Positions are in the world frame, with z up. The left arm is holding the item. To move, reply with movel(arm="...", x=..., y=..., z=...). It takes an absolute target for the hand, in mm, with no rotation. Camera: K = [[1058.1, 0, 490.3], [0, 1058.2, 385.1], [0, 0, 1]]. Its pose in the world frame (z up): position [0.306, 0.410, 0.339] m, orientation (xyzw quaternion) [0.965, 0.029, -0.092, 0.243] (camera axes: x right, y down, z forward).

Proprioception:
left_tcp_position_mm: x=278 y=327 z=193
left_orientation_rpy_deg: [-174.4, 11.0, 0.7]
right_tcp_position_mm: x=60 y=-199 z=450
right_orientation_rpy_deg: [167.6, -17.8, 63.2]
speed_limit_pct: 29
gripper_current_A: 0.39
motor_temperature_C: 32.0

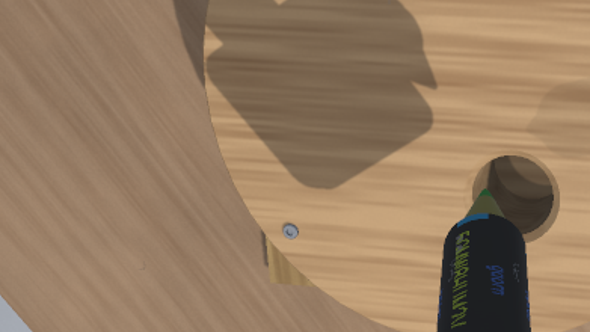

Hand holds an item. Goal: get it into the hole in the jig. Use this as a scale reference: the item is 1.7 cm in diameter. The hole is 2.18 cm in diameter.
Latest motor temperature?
32.0 C
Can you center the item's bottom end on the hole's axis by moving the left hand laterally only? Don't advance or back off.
movel(arm="left", x=278, y=315, z=193)
